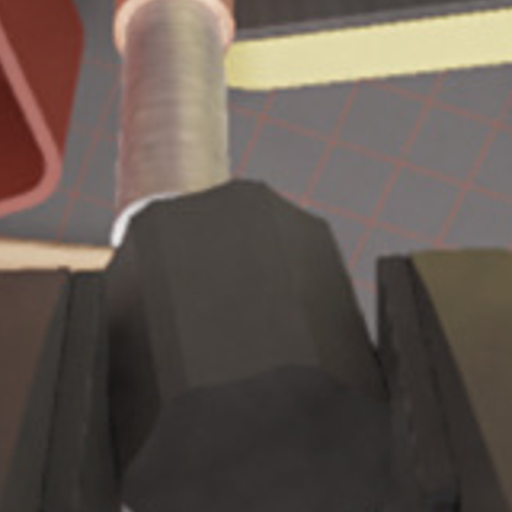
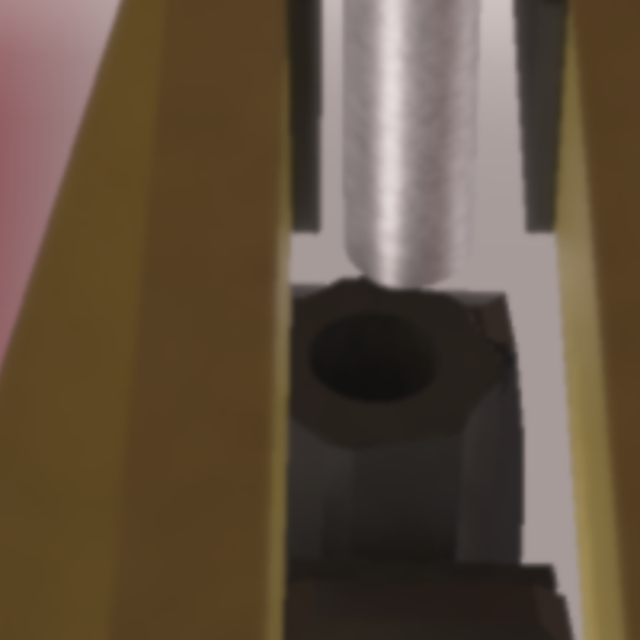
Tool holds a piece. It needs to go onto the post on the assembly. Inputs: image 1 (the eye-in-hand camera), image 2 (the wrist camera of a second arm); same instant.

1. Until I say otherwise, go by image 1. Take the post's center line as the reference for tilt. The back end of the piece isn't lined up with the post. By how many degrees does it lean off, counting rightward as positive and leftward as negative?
+7°
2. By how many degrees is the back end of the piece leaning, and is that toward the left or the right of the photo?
7°, toward the right.
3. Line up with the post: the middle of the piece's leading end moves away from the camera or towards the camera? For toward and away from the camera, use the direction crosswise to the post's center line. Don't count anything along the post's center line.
away
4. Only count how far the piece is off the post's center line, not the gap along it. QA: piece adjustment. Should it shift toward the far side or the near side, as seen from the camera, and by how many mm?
Far side, 2 mm
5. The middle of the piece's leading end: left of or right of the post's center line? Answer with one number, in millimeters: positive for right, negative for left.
3
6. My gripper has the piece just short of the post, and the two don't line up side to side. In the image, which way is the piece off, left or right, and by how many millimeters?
Right, 3 mm
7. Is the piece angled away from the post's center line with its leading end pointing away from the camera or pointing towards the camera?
away
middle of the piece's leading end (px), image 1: (218, 279)
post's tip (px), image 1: (172, 239)
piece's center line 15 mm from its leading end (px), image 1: (259, 450)
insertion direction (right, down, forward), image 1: [-0.04, -0.59, 0.80]
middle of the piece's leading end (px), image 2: (374, 356)
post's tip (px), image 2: (408, 238)
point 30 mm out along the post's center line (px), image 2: (403, 554)
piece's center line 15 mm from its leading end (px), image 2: (366, 540)
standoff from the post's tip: 7 mm
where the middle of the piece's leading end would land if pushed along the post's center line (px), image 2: (374, 280)
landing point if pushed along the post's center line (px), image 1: (216, 210)
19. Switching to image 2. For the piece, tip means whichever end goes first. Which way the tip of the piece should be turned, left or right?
It should be turned to the left.
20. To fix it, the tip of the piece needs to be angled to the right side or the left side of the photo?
It needs to be angled to the left side.
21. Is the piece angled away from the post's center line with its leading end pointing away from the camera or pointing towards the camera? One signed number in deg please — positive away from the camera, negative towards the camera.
8
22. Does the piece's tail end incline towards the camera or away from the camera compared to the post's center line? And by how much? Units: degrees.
towards, 8°
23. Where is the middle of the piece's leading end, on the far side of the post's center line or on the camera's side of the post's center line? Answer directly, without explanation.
camera's side
